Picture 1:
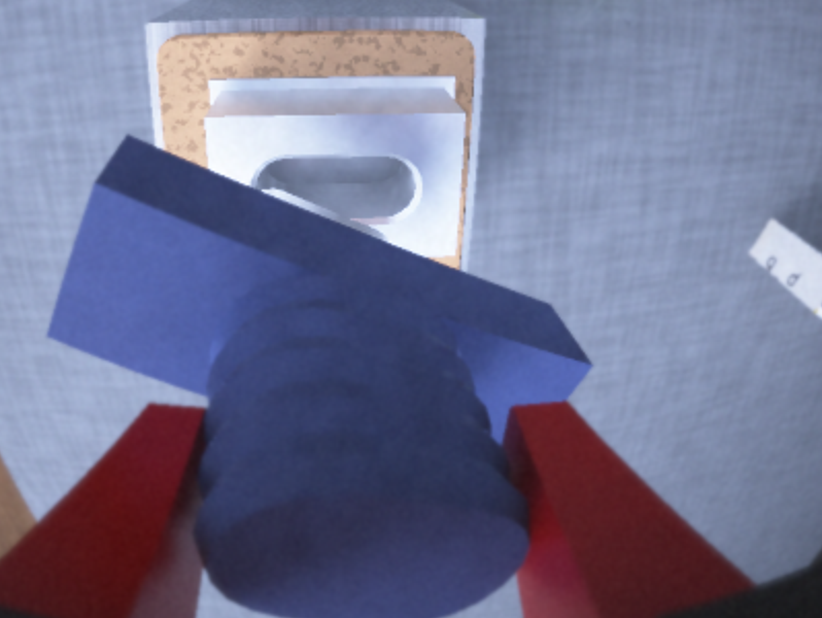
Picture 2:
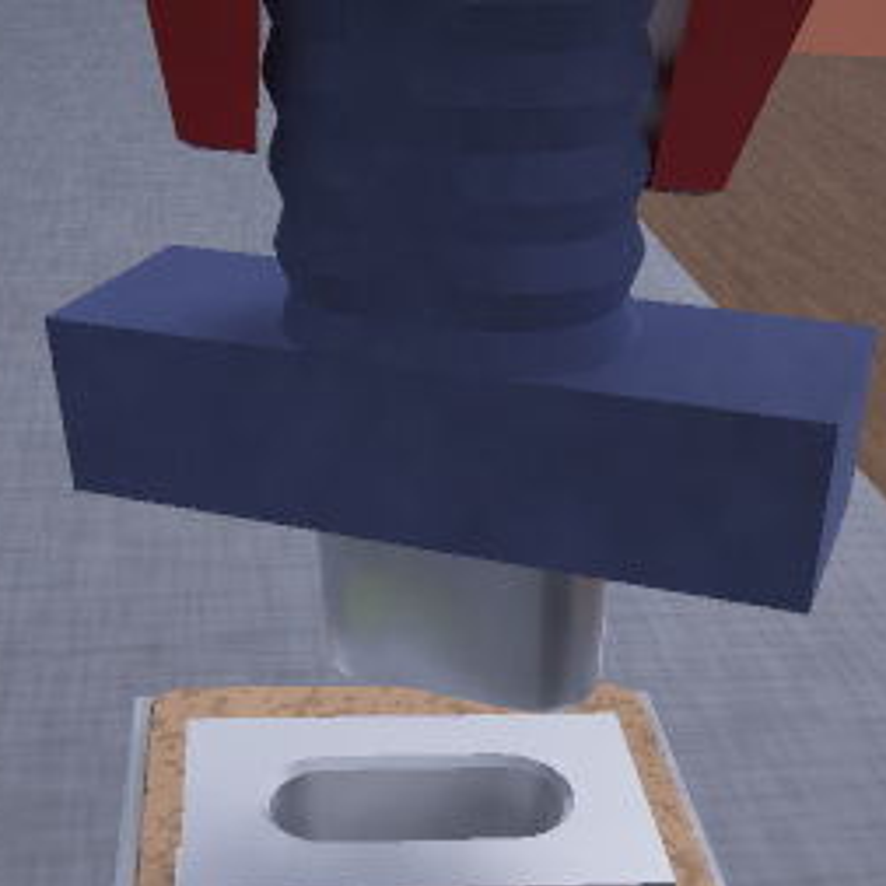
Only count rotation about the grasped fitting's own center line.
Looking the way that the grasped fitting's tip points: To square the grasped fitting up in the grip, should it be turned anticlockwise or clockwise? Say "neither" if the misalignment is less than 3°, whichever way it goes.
Anticlockwise

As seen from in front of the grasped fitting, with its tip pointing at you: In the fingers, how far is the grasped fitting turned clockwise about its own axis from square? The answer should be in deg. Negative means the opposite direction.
-27

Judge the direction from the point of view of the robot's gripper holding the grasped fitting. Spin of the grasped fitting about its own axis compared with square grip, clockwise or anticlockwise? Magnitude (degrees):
Clockwise, 27°

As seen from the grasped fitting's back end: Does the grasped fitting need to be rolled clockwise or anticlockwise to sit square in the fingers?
Anticlockwise
